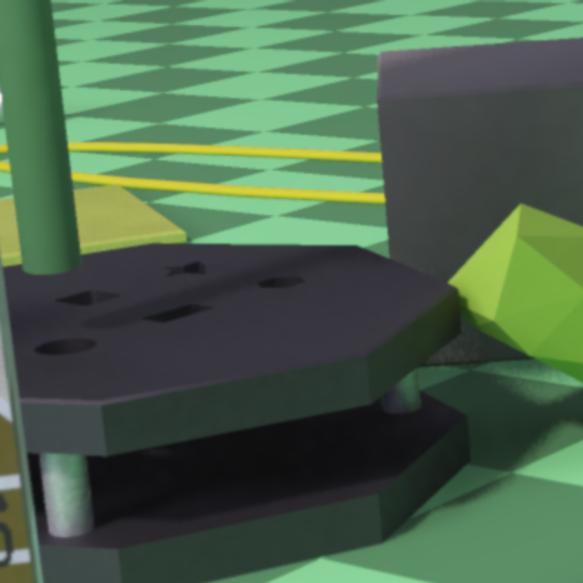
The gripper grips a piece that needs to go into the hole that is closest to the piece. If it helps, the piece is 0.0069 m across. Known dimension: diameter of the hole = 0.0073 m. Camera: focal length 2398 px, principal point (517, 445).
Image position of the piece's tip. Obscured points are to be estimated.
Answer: (52, 265)
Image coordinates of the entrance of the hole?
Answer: (65, 346)
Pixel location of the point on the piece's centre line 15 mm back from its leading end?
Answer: (37, 140)
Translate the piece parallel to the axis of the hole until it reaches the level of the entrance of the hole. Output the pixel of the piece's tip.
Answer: (61, 338)
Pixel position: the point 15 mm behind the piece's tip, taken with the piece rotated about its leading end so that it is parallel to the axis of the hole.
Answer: (36, 138)
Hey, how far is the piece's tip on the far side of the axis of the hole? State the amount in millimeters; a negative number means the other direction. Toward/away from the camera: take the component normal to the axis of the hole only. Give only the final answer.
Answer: 4.4
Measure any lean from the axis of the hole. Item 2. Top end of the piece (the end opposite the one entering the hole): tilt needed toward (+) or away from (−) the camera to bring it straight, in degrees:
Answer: -4°
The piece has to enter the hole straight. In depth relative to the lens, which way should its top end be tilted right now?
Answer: Away from the lens
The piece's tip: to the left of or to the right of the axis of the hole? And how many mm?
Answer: 0.4 mm left
